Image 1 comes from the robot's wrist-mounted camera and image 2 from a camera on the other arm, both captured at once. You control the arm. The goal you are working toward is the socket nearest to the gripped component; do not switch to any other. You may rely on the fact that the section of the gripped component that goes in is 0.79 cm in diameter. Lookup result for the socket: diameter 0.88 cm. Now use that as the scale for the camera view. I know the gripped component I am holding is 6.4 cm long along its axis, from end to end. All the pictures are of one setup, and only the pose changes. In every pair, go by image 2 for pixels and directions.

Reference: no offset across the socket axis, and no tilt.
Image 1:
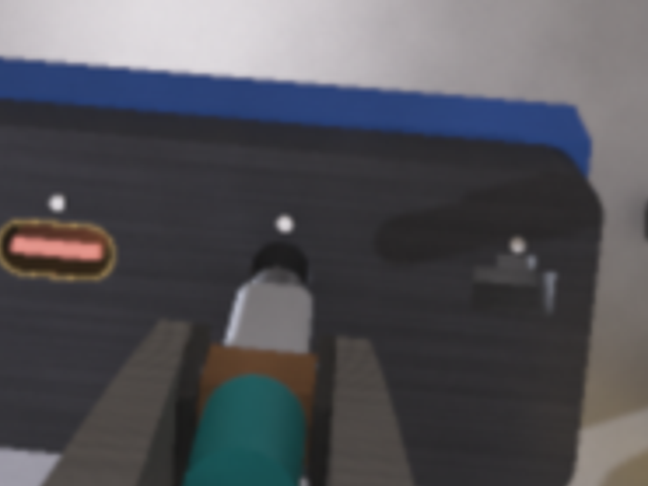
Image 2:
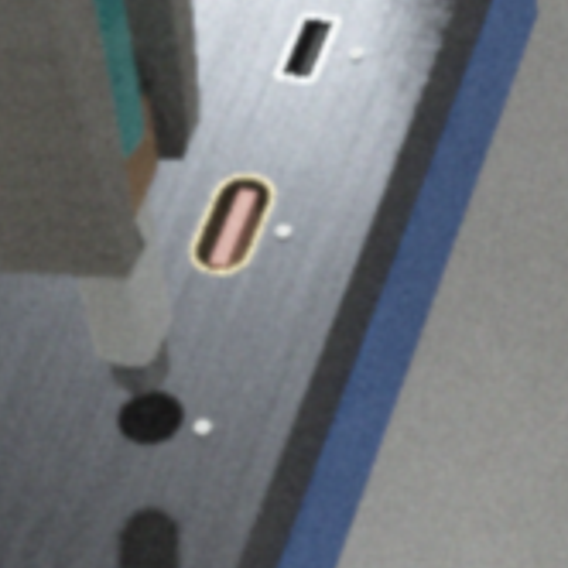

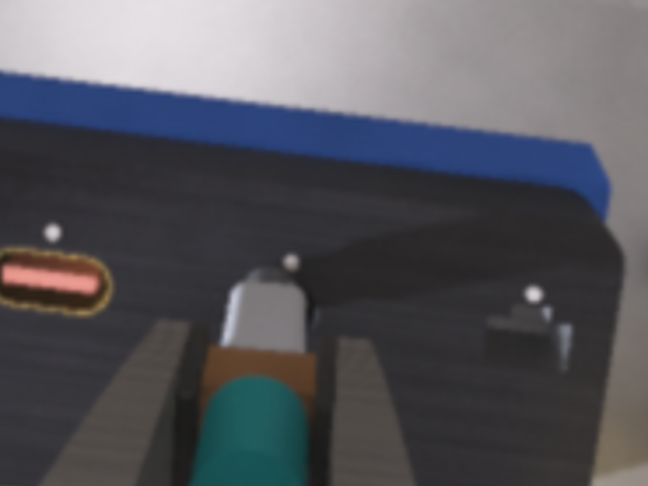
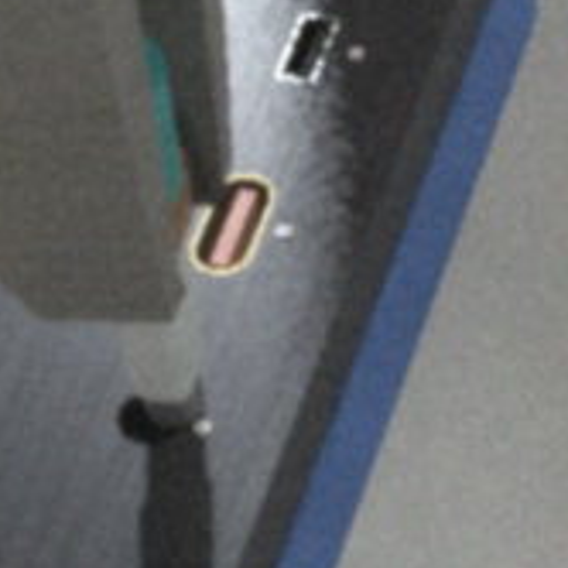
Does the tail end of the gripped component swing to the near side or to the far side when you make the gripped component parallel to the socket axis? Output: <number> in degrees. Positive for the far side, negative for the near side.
1

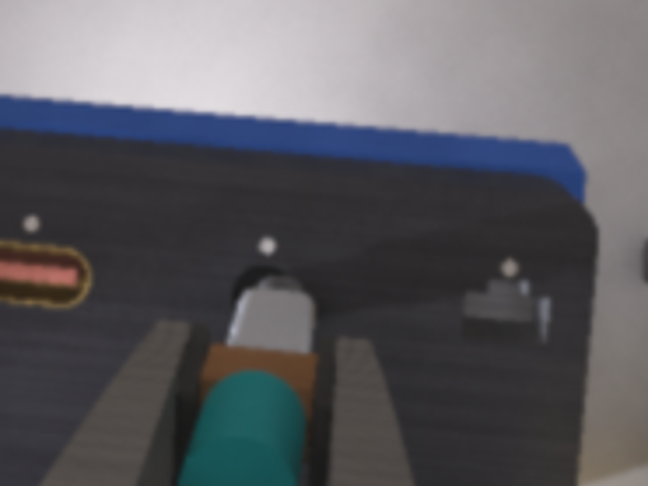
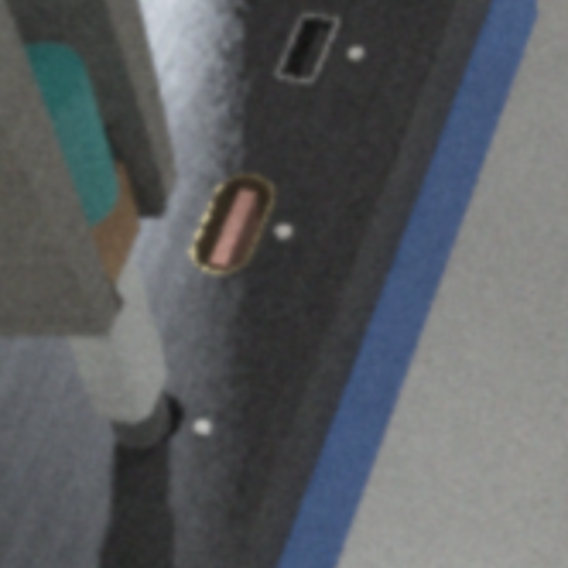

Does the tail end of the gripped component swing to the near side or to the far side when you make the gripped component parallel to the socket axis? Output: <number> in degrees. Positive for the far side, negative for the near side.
-2

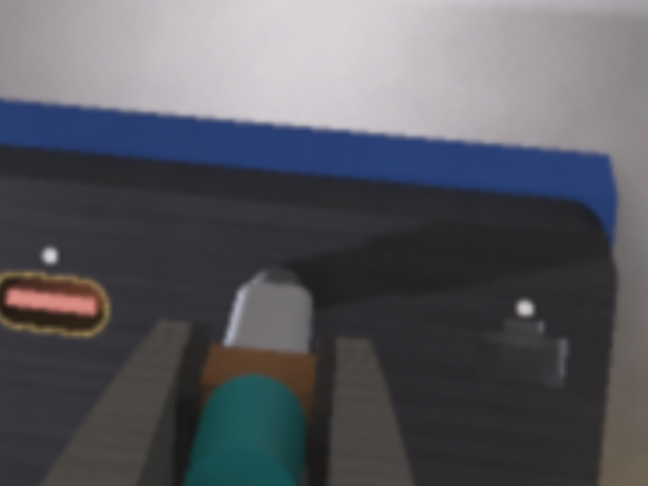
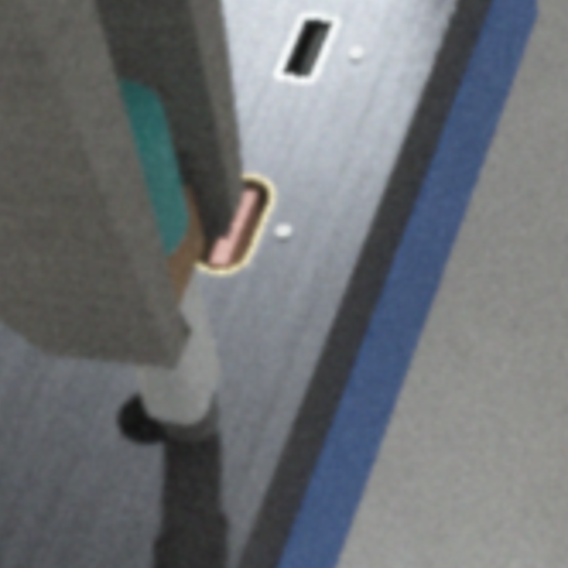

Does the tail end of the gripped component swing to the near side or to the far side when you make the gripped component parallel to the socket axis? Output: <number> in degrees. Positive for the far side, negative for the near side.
5

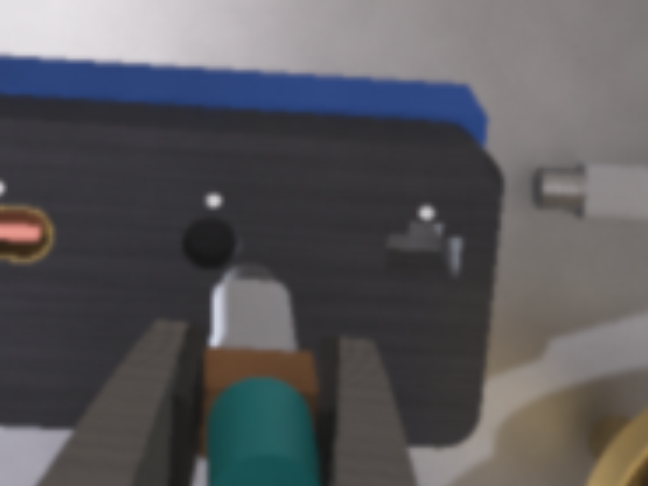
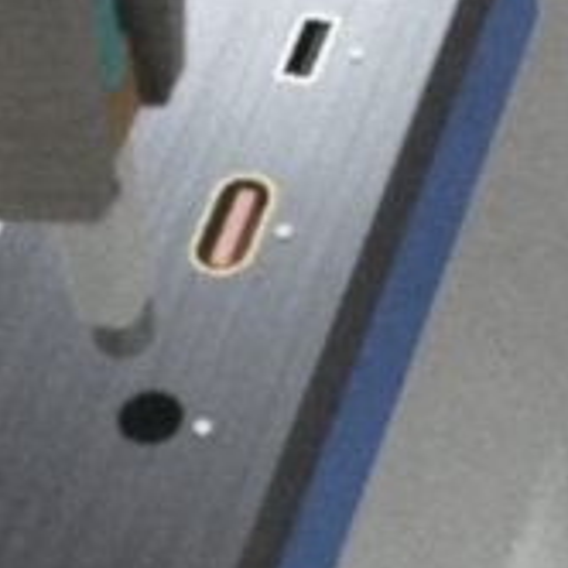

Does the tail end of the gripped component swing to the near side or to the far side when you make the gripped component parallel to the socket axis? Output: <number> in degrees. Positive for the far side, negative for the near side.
-1
